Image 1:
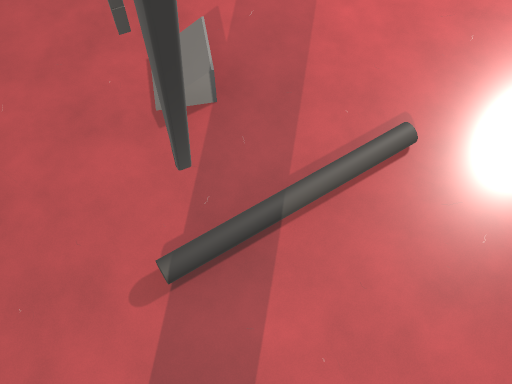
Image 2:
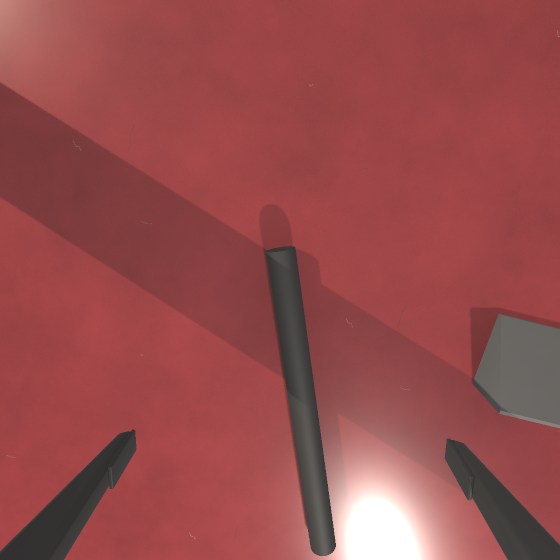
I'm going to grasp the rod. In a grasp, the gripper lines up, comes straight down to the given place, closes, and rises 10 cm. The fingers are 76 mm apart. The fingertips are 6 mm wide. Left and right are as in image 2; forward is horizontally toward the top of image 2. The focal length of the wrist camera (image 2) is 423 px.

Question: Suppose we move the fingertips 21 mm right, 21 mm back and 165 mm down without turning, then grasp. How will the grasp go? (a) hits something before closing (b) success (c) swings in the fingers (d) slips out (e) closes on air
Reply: b

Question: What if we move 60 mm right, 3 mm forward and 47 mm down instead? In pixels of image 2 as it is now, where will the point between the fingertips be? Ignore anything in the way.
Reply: (463, 358)

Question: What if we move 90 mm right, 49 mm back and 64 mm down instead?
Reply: (508, 462)

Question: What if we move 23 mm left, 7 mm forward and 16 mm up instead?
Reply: (177, 456)

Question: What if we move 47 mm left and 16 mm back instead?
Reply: (108, 496)

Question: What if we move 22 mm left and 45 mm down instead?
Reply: (226, 366)

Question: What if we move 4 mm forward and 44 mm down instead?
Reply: (289, 357)

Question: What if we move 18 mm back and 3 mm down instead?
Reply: (289, 497)

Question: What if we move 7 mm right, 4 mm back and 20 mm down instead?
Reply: (313, 415)
